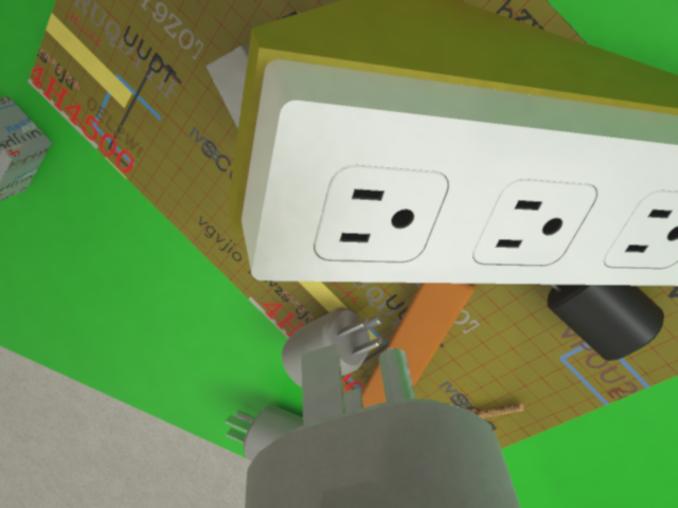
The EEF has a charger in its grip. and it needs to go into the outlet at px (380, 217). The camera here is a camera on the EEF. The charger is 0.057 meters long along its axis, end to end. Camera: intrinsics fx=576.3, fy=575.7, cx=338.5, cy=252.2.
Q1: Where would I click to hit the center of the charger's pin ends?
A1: (359, 364)
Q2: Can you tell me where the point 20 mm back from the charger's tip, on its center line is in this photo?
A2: (374, 468)
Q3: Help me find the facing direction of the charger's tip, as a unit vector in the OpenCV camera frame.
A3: [-0.08, -0.61, 0.79]
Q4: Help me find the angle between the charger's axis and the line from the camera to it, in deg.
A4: 49.3 degrees
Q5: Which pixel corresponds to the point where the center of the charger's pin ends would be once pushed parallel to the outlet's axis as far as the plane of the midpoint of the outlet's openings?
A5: (307, 214)
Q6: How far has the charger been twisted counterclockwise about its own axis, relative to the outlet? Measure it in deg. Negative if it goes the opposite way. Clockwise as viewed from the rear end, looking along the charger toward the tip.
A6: 32.0
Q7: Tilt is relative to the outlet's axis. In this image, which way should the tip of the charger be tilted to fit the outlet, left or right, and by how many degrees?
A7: Left, 8.2 degrees
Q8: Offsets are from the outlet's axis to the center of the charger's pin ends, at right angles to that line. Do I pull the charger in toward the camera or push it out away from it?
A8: Push it out away from the camera, 10 mm.
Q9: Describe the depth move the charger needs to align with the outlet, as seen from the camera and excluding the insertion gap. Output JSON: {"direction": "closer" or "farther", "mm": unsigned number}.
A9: {"direction": "farther", "mm": 10}
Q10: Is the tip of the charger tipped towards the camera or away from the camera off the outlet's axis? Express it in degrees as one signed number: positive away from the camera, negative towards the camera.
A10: 5.3
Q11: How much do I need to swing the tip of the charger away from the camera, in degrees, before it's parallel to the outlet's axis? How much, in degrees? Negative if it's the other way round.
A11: -5.3
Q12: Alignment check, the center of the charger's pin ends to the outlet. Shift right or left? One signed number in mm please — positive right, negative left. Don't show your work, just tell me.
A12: 16
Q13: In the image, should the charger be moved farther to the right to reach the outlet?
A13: Yes
